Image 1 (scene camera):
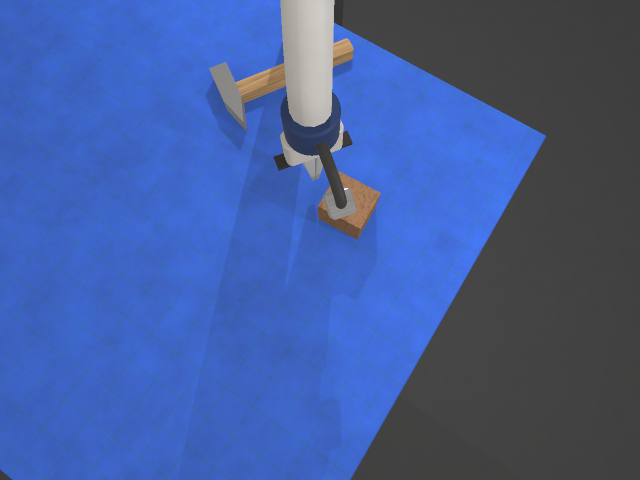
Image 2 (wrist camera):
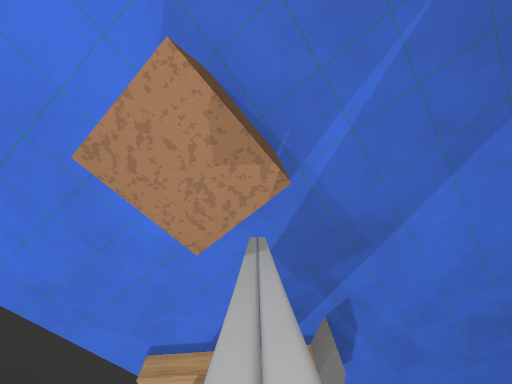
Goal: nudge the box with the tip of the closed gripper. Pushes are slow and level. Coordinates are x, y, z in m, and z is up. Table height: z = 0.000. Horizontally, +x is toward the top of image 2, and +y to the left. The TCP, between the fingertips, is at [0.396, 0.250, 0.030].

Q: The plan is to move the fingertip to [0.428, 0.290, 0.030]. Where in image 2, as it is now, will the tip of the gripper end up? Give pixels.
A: [196, 201]

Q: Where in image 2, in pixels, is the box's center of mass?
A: [202, 154]

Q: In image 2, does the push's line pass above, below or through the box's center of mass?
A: Below it

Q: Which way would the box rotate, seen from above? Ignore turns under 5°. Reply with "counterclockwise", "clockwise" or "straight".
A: clockwise

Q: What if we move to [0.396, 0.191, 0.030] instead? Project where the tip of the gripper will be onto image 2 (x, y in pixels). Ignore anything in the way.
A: [340, 240]

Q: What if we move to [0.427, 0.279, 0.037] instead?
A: [210, 208]

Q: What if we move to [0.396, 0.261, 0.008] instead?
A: [244, 224]

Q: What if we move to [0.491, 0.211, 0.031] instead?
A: [335, 91]

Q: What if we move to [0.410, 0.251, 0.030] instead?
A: [256, 224]
